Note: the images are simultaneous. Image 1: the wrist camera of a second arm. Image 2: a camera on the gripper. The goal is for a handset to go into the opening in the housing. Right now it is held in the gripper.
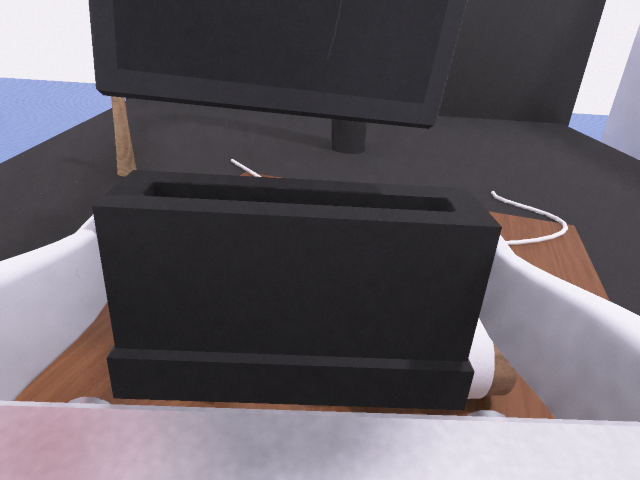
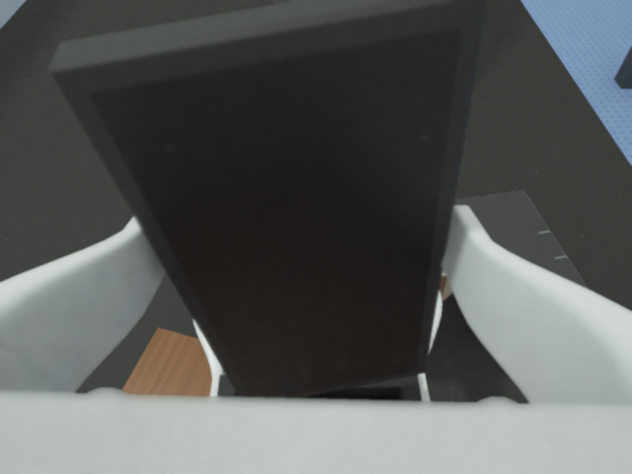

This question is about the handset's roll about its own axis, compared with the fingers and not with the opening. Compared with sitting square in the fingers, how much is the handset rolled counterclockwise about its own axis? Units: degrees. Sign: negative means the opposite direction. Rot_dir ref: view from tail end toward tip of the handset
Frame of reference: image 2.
+9.6
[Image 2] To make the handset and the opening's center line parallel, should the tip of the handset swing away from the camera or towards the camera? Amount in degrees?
2.6° away
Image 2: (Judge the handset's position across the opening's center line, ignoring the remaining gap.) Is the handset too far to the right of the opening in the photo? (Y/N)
Y
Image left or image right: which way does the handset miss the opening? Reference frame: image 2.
Image right
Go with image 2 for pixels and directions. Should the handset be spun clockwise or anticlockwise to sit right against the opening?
clockwise
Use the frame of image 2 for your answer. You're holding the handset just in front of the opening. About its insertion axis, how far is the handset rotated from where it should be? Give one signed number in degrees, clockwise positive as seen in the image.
-8.1°
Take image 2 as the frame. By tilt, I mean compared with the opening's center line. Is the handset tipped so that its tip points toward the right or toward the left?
Its tip points toward the right.
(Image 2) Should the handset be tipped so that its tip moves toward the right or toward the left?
Its tip should move toward the left.
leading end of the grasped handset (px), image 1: (276, 109)
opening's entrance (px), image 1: (302, 196)
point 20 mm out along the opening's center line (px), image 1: (306, 99)
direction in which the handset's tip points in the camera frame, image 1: [-0.14, 0.87, 0.47]
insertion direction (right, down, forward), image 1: [-0.06, 0.90, 0.44]
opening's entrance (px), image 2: (318, 400)
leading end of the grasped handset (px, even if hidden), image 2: (333, 381)
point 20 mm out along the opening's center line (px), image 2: (317, 380)
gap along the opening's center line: 17.8 mm
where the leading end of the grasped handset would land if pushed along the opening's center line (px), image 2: (333, 399)
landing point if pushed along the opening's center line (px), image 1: (274, 195)
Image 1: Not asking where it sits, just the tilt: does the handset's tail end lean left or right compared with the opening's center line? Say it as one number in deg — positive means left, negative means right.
-4.3
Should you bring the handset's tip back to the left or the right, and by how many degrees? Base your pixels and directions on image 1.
The right, 4.3°
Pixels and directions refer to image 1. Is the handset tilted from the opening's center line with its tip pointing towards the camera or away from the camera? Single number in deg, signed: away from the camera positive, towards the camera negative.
+2.7
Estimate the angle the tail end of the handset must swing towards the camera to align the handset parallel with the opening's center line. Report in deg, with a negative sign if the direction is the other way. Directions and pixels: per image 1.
-2.7
